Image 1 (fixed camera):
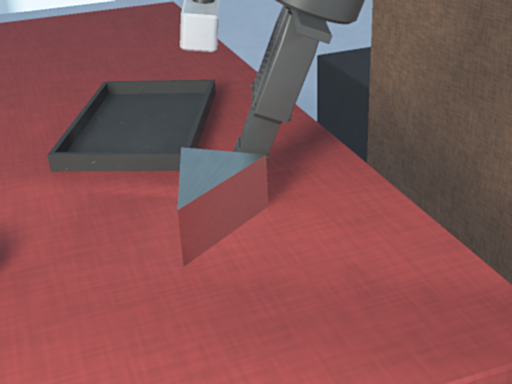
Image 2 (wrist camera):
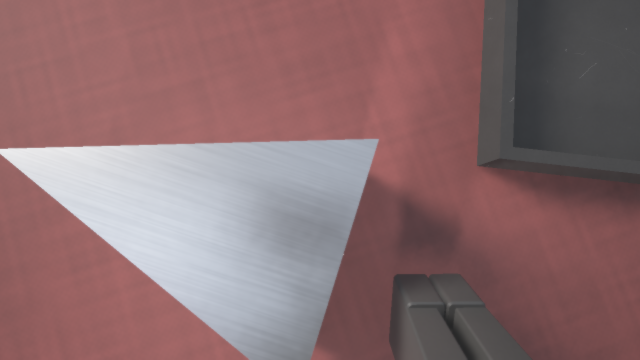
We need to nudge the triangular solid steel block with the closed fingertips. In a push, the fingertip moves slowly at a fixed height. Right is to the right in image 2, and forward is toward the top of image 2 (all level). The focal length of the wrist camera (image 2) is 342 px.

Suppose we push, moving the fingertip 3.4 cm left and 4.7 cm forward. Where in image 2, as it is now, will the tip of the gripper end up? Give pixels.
(314, 158)

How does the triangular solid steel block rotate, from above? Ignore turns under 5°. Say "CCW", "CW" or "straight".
CCW

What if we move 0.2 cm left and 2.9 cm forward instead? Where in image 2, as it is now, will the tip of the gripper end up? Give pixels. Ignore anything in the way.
(413, 215)
